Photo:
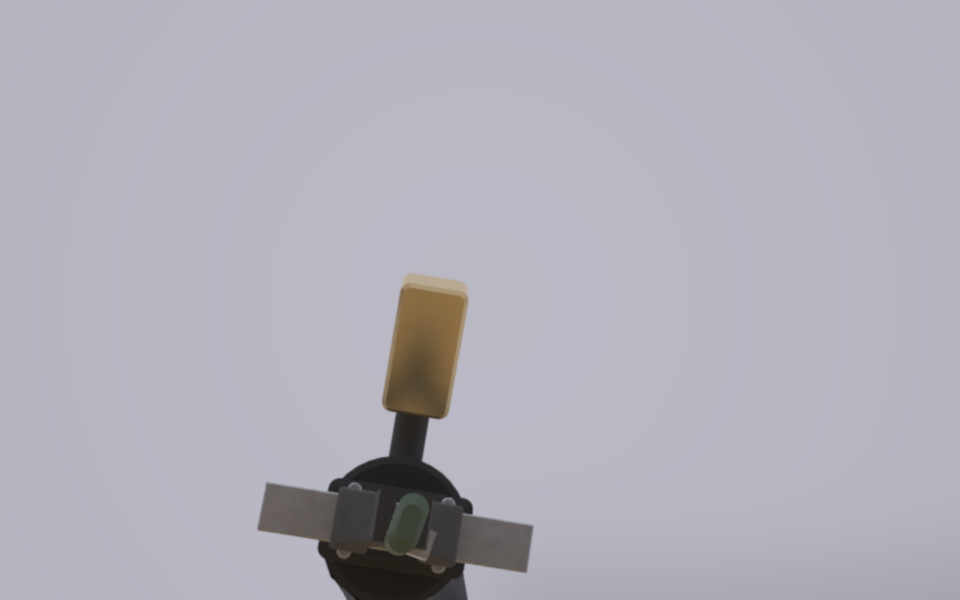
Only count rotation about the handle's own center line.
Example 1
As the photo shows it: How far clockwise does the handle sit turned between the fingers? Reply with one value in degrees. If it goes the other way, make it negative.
+11
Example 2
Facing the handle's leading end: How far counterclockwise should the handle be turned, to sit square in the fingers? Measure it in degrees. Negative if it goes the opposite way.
+11
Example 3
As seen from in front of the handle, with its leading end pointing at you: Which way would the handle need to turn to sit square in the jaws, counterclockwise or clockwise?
Counterclockwise
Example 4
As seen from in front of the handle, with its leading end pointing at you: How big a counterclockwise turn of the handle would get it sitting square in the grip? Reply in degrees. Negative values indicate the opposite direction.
+11
